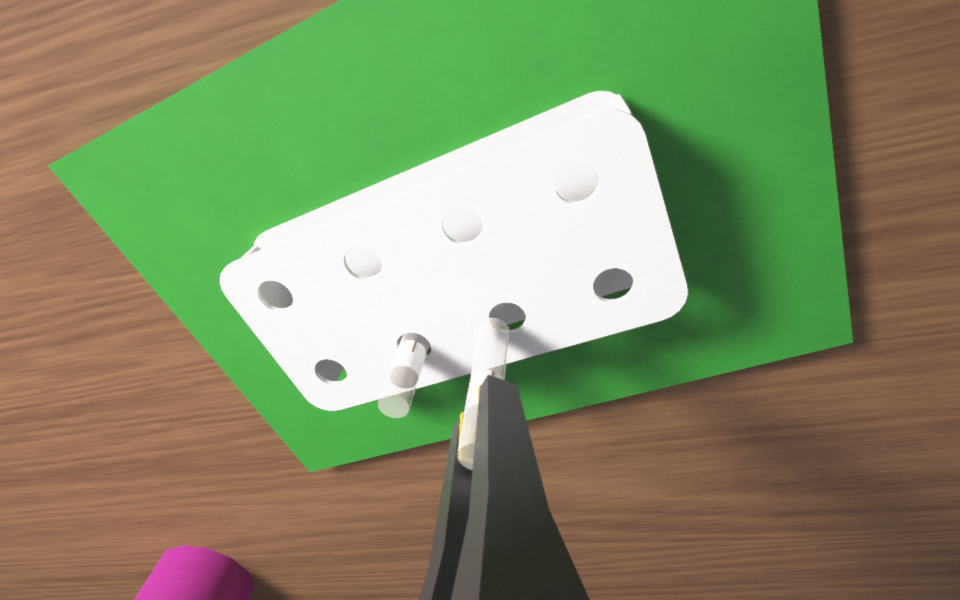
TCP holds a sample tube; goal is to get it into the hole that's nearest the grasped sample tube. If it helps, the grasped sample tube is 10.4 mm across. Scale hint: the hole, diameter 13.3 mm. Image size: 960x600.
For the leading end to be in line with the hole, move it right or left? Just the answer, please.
right
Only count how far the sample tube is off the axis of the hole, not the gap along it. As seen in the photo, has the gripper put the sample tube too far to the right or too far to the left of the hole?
It has put it too far to the left.
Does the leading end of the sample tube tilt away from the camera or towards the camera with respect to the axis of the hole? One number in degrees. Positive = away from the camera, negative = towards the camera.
0
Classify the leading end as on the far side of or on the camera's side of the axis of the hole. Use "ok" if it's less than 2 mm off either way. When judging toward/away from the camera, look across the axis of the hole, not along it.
far side
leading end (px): [494, 328]
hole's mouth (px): [507, 318]
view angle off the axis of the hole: 34 degrees
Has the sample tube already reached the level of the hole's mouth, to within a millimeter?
no
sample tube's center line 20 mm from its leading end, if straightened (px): [489, 365]
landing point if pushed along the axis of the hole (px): [494, 324]
